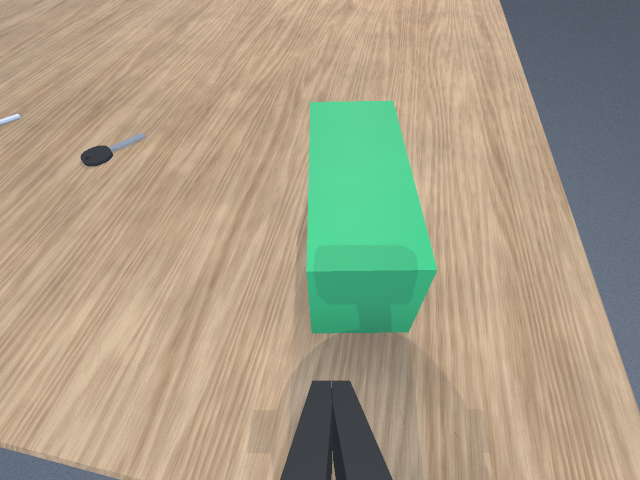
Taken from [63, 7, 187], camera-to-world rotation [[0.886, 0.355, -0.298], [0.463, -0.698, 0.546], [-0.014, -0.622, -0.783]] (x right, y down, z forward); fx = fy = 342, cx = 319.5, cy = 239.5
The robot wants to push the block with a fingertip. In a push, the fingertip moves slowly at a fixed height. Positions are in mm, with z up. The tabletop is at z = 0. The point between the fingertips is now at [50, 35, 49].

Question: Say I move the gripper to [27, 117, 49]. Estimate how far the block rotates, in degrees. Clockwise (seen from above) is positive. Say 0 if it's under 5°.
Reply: 0

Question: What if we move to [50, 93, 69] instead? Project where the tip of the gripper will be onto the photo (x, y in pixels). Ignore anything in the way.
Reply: [393, 260]

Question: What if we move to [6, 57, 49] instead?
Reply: [264, 309]

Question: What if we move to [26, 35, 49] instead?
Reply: [275, 374]

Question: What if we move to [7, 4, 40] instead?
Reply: [192, 434]

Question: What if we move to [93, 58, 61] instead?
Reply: [473, 395]

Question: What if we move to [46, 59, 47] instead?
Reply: [348, 346]

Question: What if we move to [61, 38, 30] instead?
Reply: [356, 422]
